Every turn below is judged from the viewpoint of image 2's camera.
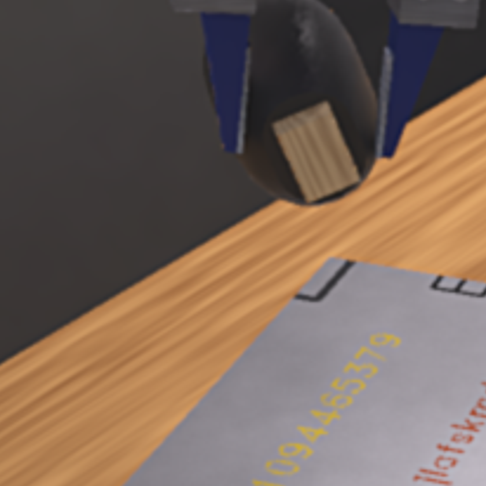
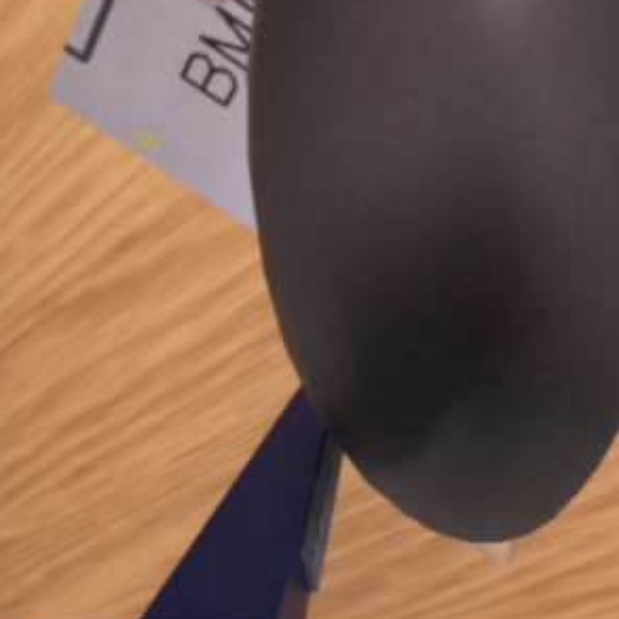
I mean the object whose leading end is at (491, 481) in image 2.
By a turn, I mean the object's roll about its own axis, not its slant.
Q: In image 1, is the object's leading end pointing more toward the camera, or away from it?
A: toward

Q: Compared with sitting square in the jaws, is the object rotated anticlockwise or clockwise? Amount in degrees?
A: clockwise, 27°

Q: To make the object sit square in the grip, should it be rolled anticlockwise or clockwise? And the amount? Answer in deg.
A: anticlockwise, 27°
